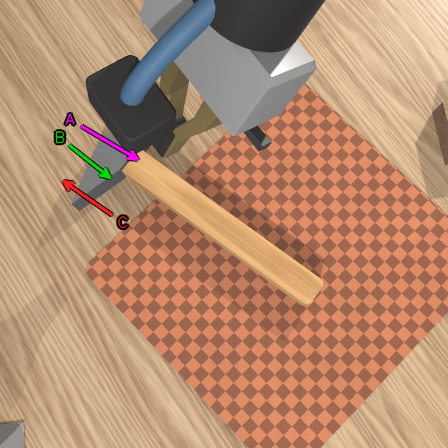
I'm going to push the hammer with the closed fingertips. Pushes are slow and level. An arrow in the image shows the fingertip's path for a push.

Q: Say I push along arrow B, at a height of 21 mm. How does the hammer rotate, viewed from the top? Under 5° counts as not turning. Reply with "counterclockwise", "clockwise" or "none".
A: counterclockwise
